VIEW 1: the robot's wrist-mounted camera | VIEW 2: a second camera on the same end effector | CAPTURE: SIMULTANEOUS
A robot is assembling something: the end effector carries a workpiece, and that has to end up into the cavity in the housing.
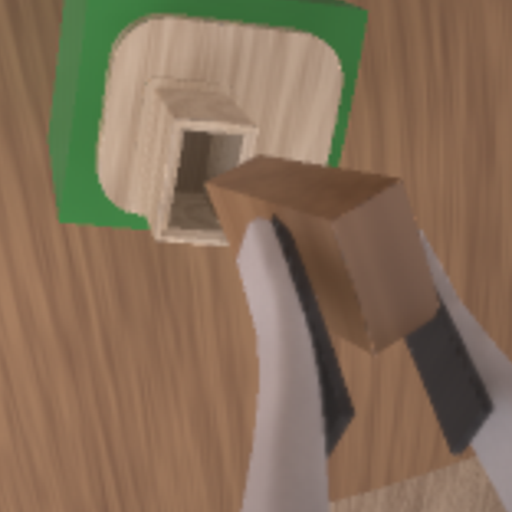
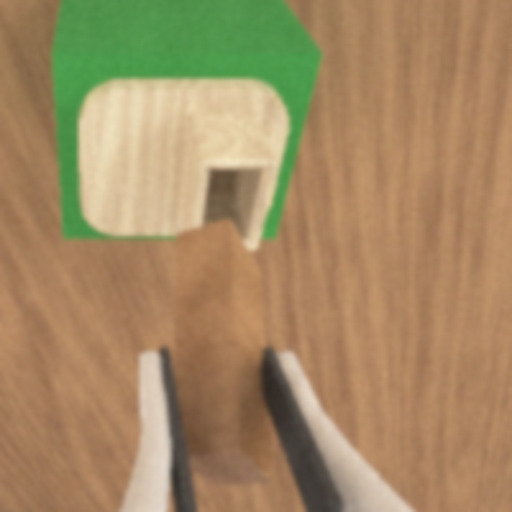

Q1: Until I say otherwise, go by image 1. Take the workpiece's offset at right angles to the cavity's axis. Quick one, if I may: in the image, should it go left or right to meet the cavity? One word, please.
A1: left
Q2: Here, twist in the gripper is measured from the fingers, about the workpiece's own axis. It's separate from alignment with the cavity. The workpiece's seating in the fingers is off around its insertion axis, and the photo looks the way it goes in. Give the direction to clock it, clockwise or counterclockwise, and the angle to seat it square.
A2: clockwise, 30°
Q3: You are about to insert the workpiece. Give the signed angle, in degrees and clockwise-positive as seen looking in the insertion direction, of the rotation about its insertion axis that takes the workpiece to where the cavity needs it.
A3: +29°
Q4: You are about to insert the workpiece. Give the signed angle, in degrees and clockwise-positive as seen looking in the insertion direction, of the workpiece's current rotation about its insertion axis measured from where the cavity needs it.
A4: -29°
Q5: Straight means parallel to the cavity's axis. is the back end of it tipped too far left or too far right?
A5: right
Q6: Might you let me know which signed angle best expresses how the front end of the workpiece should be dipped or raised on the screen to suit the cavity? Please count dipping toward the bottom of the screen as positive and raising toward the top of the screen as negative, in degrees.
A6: -15°
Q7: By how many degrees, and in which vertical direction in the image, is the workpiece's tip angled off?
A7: 15° down
